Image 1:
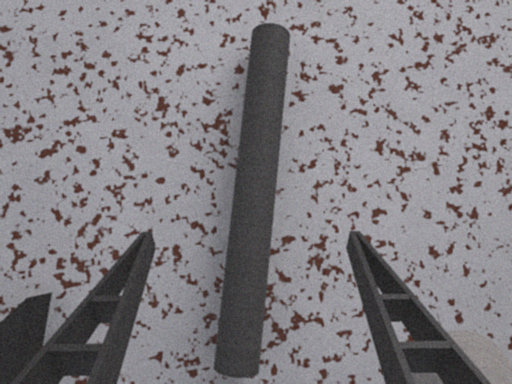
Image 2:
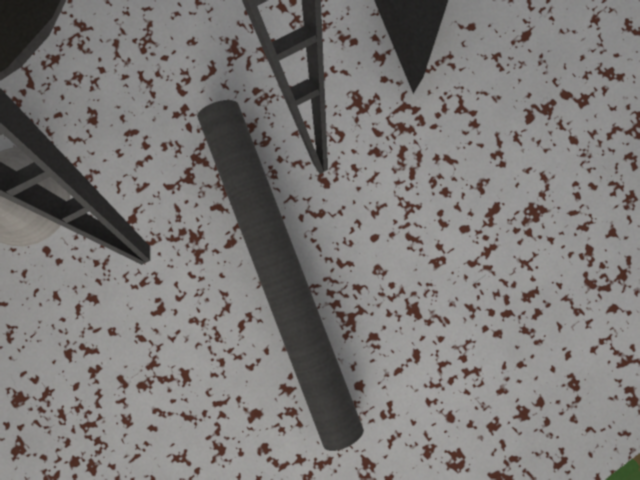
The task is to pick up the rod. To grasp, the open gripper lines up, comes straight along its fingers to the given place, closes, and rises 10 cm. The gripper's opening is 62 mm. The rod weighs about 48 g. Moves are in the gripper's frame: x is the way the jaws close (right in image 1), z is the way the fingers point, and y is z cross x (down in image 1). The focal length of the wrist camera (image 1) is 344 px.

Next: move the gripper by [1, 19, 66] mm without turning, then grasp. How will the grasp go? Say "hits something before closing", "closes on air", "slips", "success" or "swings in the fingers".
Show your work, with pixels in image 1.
Open fingertips: [192, 176] and [314, 176]
Their height above the table: 3 mm
Way in: clear.
The fingers overlap it by 28 mm from their tips.
Width at the pads: 21 mm
Once gripped, the pads press on it about 5° from head-on.
Weight: about 48 g
Center of mass: [255, 189]
The pads can hold that.
Answer: success

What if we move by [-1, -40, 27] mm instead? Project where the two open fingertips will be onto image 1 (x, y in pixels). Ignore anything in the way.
[150, 88] and [346, 88]

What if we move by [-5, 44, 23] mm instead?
[170, 277] and [308, 276]

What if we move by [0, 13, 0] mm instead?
[160, 267] and [341, 267]
